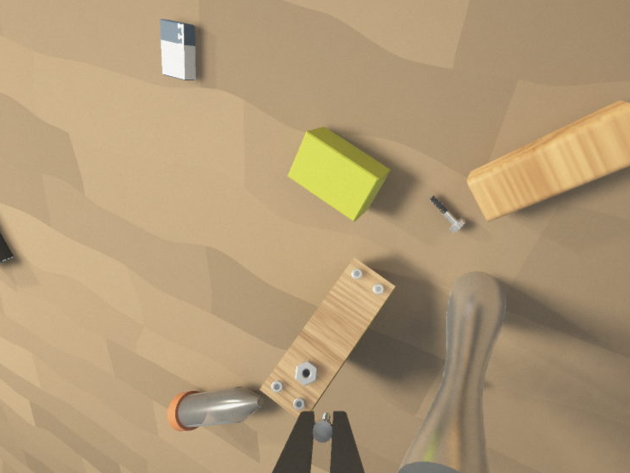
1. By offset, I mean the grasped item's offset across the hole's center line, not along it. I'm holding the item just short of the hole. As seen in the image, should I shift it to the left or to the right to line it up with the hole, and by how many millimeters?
To the left, 9.6 mm
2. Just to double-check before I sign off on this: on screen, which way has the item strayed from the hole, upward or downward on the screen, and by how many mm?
Downward, 14.5 mm
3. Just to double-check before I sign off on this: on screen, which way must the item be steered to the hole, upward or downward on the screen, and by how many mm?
Upward, 14.5 mm
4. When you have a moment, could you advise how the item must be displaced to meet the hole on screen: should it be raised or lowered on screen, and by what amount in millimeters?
Raised, 14.5 mm
